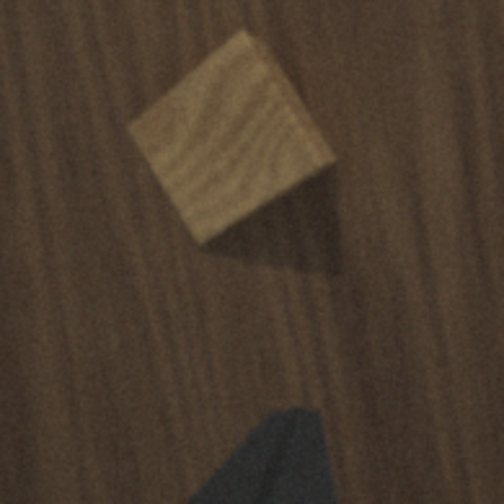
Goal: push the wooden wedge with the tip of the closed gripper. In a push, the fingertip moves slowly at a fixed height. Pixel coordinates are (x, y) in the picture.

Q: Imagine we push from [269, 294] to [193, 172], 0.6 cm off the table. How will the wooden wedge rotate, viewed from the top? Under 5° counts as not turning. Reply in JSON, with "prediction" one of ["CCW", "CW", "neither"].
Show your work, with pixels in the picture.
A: In the picture, it goes mostly up.
The center of mass is at [244, 132].
The push's line passes left of the center of mass.
Pushing up, left of the center of mass, turns it clockwise.
Answer: {"prediction": "CW"}
